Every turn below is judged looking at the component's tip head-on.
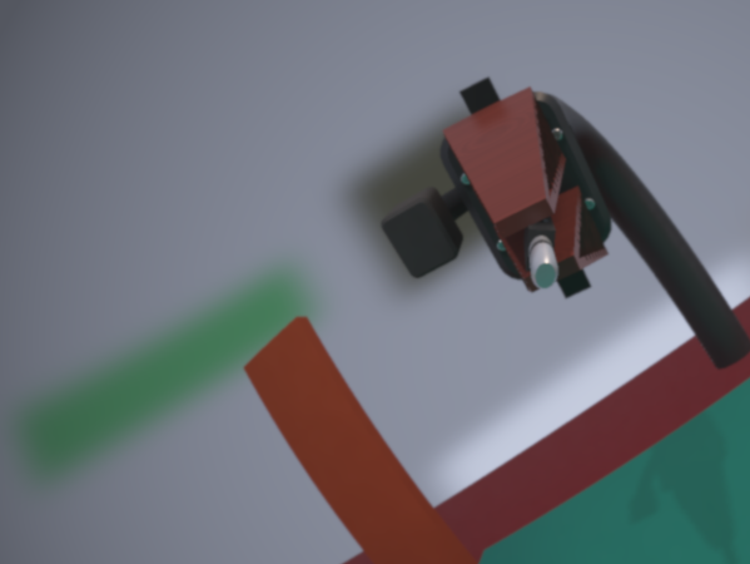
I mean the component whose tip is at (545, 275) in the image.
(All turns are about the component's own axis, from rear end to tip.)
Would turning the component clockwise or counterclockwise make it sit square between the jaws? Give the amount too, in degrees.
counterclockwise, 29.7°
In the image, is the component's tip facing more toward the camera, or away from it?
toward
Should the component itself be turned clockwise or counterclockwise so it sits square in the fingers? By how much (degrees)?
counterclockwise, 29.7°
